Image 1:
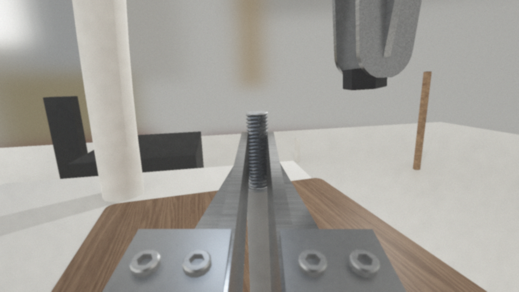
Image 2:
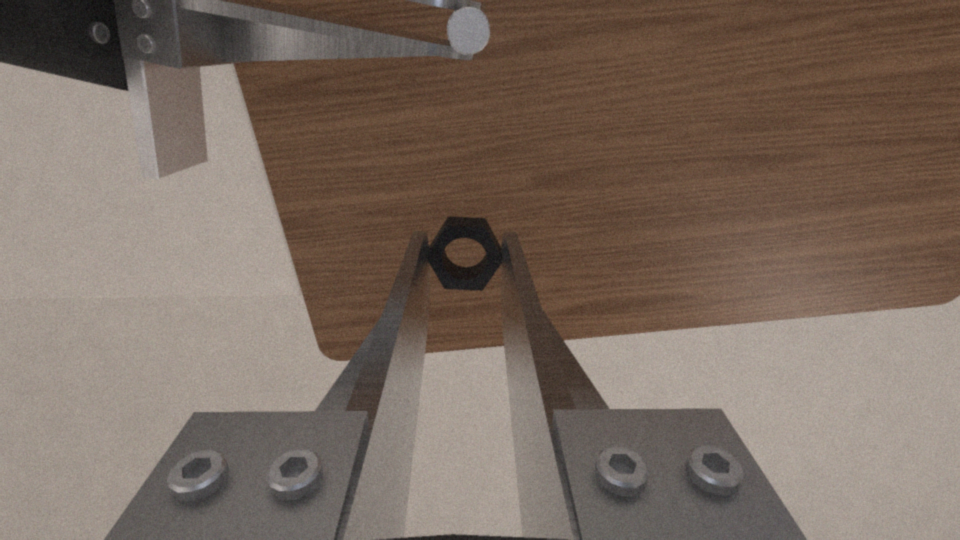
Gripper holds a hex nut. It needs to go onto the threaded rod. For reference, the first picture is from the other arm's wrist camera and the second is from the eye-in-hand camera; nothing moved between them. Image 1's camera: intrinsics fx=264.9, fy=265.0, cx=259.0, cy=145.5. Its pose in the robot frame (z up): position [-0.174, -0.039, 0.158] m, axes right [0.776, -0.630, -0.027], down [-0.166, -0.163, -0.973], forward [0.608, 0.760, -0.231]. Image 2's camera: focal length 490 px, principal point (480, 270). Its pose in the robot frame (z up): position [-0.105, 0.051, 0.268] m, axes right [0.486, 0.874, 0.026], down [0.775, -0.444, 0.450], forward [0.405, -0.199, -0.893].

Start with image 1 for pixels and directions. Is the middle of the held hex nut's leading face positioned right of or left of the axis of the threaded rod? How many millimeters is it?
right, 46 mm
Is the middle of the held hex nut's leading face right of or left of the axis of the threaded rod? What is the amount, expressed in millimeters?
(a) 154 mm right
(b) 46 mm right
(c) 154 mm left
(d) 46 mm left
b
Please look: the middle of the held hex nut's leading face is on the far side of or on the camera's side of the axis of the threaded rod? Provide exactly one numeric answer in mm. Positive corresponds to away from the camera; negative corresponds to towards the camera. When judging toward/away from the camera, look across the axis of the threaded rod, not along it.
16
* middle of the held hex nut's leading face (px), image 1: (364, 87)
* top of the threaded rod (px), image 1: (256, 112)
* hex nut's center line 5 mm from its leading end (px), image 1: (364, 76)
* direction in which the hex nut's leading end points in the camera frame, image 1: [0.10, 0.96, 0.27]
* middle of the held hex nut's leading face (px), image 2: (465, 247)
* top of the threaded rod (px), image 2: (468, 31)
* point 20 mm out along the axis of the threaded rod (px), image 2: (468, 32)
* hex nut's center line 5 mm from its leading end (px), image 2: (465, 254)
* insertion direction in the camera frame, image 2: [-0.02, -0.45, 0.89]
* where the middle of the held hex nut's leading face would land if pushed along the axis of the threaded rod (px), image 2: (465, 234)
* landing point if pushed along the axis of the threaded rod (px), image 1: (362, 107)
